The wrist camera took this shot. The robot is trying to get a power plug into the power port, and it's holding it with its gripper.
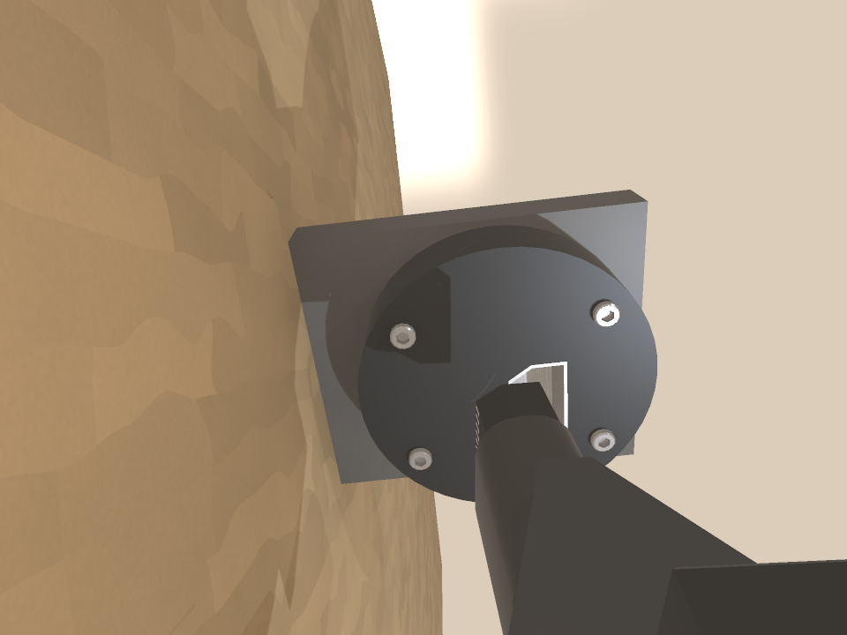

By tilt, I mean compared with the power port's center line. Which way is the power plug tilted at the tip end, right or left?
Left

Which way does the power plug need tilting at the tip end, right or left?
Right

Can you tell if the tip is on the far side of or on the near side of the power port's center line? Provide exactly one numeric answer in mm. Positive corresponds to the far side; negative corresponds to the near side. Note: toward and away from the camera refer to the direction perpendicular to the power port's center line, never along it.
-18.2

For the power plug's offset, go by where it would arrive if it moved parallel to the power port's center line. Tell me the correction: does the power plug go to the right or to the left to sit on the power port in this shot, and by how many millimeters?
To the right, 9.2 millimeters

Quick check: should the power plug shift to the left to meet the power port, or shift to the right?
It should shift to the right.

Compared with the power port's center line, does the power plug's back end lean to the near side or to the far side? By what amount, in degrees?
0°

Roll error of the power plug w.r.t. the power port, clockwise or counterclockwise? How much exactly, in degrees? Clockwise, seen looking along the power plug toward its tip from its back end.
4° clockwise

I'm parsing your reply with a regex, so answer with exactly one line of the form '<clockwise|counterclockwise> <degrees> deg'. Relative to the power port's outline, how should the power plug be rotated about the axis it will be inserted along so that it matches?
counterclockwise 4 deg
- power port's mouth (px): (538, 405)
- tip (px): (506, 430)
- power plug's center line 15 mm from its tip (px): (522, 476)
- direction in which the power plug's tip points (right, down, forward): [-0.08, -0.41, 0.91]
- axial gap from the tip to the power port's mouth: 30.6 mm
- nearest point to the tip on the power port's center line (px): (565, 481)
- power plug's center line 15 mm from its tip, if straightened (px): (518, 477)
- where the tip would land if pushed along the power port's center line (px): (489, 360)
